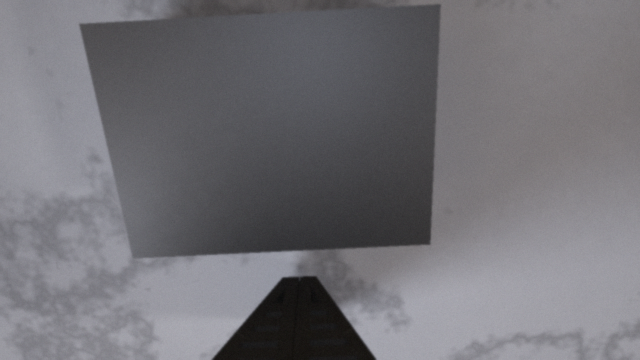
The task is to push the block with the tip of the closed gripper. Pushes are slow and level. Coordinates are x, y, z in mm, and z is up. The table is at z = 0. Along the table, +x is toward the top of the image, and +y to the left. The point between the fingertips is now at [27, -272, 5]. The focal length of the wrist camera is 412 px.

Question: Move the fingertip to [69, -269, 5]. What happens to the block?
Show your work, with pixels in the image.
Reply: The push goes from [301, 303] to [286, 161].
In the image, it goes mostly up.
The center of mass is at [278, 126]. Projected to the push's height, it's at [282, 117].
The push's line passes through the center of mass.
Pushing up, through the center of mass, slides it with almost no turn.
Answer: It slides along with almost no turn.
